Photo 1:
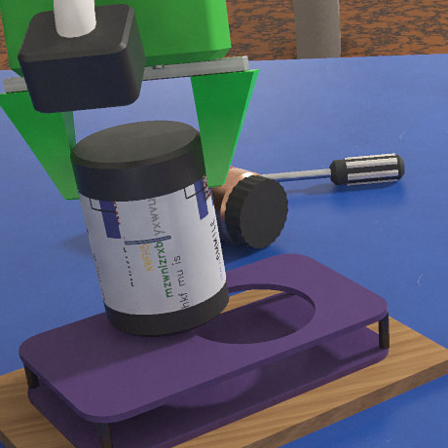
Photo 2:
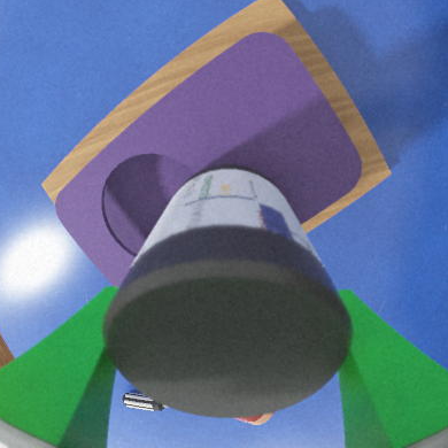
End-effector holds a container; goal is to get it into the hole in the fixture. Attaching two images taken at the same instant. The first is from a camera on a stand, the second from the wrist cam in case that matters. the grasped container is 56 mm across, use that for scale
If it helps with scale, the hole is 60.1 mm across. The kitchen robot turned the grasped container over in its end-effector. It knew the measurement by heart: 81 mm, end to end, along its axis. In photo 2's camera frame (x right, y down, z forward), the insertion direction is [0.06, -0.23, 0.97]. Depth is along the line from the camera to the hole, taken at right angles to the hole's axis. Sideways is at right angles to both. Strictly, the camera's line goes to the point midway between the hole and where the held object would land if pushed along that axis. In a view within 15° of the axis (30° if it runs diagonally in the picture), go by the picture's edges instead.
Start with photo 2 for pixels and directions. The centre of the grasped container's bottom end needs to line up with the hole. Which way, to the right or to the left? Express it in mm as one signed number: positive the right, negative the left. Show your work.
Leading end at (228, 222), hole at (154, 213)
Gap along the axis ≈ 2.5 mm
Pushed straight in, it lands at (229, 219)
Its miss has a component of 70.3 px to the right
Scale that way ≈ 2.08 px/mm
Offset = 70.3 / 2.08 = 33.8 mm
Final answer: -33.8
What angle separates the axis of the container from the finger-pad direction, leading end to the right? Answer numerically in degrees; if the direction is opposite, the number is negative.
0
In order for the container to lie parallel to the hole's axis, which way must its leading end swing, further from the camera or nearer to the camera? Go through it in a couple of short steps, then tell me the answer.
Leading end at (228, 222)
50 mm back along its center line: (228, 287)
If it were straight, that would be at (218, 287)
The difference has a component of 3.5 px nearer to the camera
At about 2.65 px/mm, that's 3.5 / 2.65 = 1.3 mm
Its back end leans asin(1.3 / 50) = 1° that way, so its leading end points further from the camera
Final answer: nearer
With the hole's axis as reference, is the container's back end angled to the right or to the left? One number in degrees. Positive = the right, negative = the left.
3
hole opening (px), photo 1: (250, 312)
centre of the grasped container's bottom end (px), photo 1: (169, 309)
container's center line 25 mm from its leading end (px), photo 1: (159, 259)
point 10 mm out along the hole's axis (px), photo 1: (248, 292)
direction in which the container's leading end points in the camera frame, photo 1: [0.08, 0.87, 0.49]
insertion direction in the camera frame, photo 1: [0.03, 0.87, 0.49]
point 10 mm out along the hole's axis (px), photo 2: (147, 221)
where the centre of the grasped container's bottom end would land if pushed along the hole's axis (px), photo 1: (169, 314)
